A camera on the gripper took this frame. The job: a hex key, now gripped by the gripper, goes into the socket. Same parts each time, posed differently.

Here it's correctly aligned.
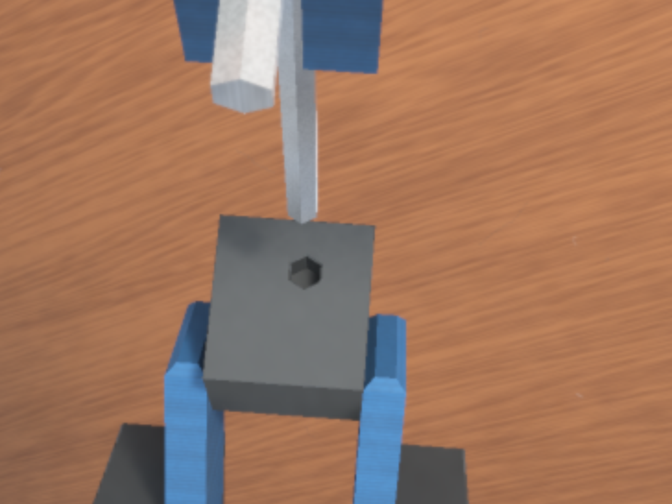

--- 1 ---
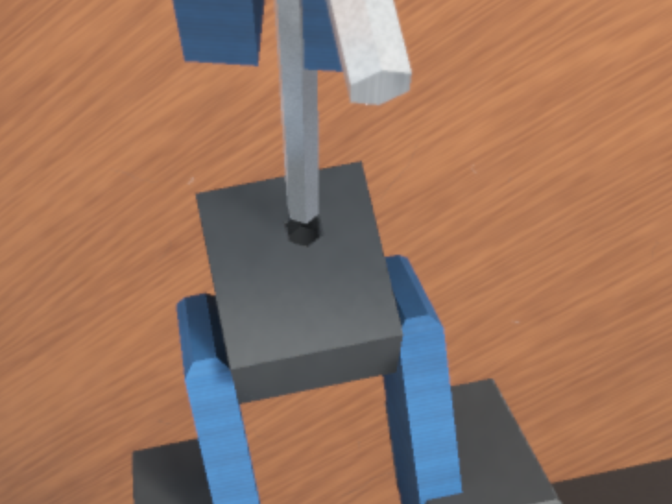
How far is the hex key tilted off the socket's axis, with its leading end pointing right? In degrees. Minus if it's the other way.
0
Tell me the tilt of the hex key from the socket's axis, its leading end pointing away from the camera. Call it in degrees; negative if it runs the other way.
0
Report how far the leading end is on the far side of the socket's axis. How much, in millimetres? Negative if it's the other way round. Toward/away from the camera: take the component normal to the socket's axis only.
0.1

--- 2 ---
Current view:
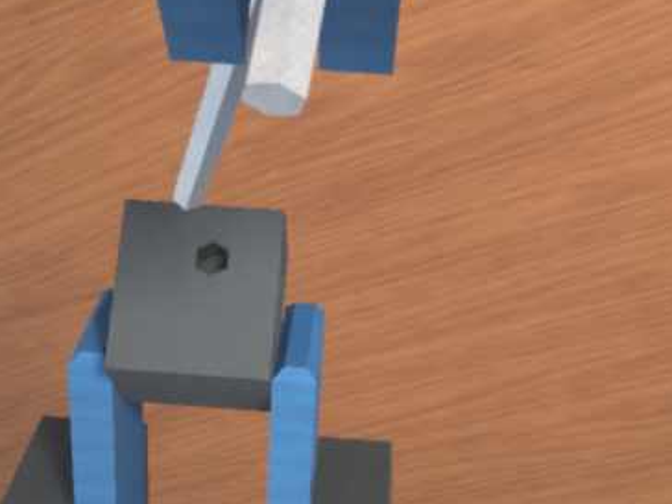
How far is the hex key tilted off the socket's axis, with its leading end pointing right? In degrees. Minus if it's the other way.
-12
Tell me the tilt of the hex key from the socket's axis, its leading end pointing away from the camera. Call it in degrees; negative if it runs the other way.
4
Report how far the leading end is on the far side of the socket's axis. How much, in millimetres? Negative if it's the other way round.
1.6

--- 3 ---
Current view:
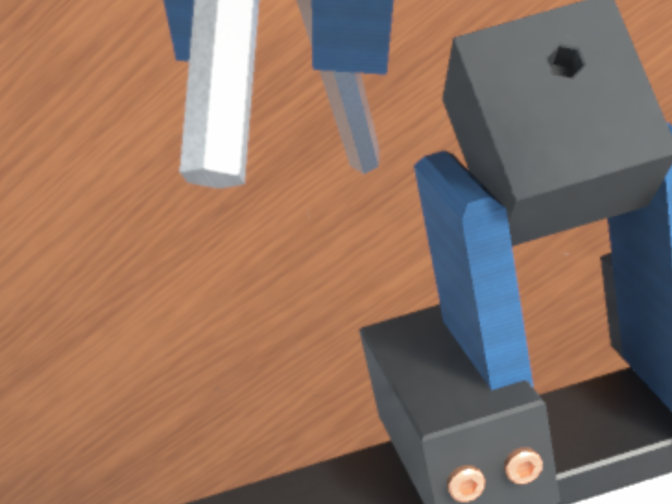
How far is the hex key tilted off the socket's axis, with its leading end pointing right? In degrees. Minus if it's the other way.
5
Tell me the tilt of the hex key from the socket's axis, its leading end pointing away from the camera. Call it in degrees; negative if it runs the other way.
8
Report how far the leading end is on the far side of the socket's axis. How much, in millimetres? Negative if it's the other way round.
-20.1

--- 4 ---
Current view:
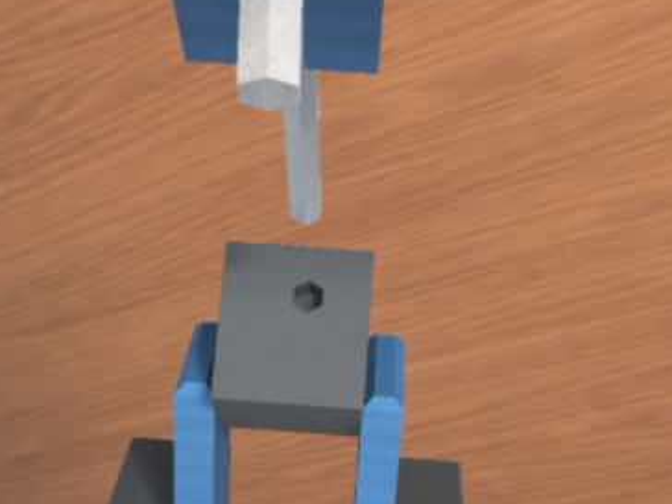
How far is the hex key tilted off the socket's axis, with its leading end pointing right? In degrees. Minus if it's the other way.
0
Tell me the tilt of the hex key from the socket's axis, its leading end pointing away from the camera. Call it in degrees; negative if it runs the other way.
0
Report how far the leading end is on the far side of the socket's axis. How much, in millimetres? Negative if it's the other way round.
-0.2

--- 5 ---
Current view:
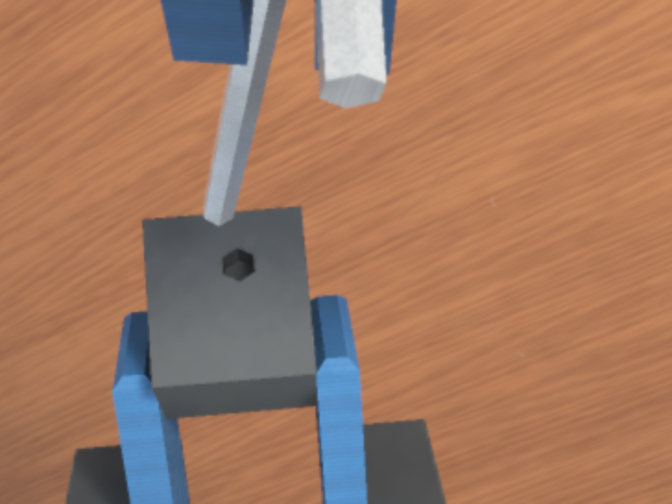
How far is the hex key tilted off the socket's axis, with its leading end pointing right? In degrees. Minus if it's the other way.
-9

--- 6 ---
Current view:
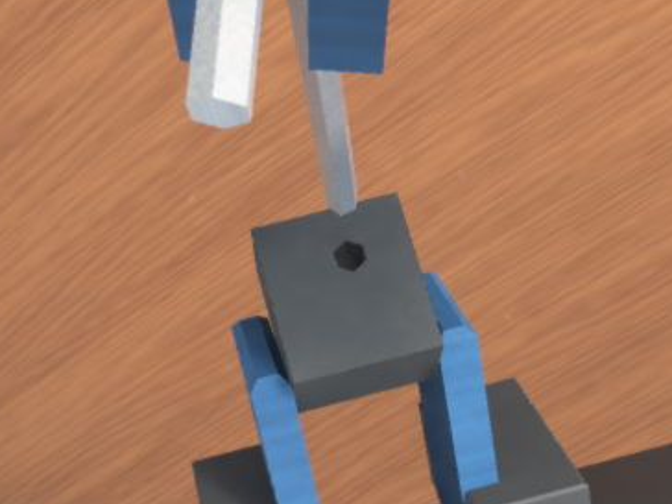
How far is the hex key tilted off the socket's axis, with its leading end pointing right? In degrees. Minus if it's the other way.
4
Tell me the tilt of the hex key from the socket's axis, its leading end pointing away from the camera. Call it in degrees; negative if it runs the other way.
1
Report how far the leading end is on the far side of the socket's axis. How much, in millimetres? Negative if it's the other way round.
-3.2

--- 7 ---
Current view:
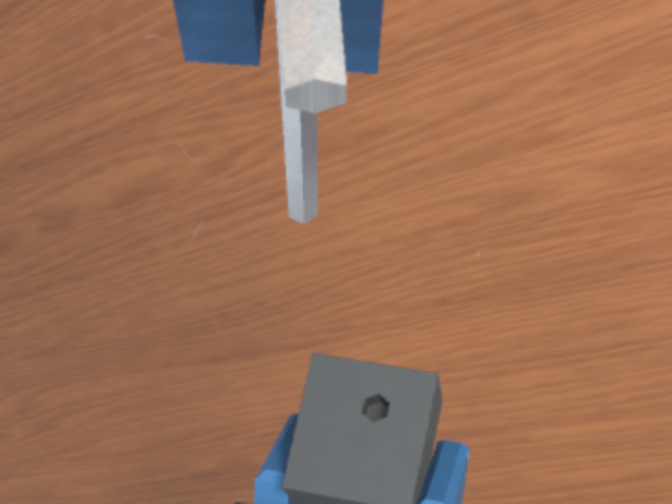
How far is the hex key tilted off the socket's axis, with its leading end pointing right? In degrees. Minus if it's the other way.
-7
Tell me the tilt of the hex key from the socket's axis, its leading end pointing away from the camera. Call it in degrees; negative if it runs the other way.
3
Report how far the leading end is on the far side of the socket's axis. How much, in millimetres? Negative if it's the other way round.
7.1
